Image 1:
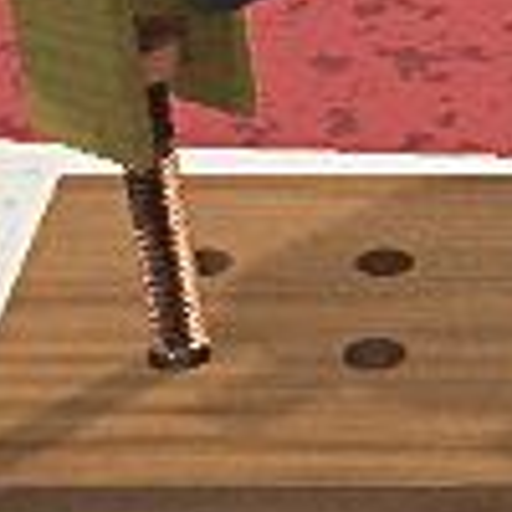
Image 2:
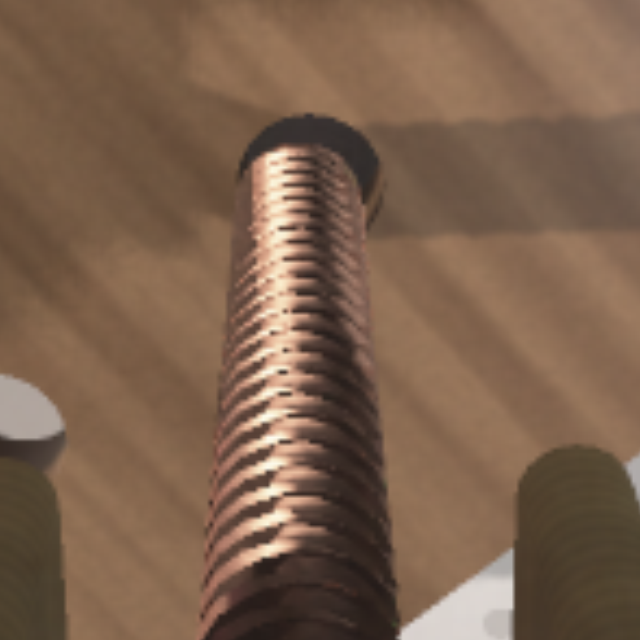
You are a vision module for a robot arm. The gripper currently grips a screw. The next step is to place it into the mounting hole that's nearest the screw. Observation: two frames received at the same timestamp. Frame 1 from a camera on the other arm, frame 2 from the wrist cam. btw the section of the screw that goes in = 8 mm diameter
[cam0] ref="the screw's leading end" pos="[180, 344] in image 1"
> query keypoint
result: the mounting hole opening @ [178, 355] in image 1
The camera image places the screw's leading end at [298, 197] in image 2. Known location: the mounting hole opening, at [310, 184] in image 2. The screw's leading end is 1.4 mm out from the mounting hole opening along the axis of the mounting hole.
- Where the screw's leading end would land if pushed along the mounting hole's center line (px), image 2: [299, 186]
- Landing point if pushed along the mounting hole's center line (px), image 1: [180, 352]

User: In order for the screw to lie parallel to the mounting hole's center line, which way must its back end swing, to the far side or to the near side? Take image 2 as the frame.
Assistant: Near side

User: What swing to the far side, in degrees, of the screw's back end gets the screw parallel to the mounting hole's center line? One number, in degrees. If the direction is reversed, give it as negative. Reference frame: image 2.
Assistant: -5
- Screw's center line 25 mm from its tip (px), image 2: [298, 524]
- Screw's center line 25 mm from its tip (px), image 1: [154, 184]

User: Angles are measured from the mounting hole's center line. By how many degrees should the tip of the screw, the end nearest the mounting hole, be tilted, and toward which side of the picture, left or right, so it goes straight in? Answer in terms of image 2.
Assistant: 3° to the right
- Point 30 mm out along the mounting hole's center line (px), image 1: [166, 164]
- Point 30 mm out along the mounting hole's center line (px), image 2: [286, 540]
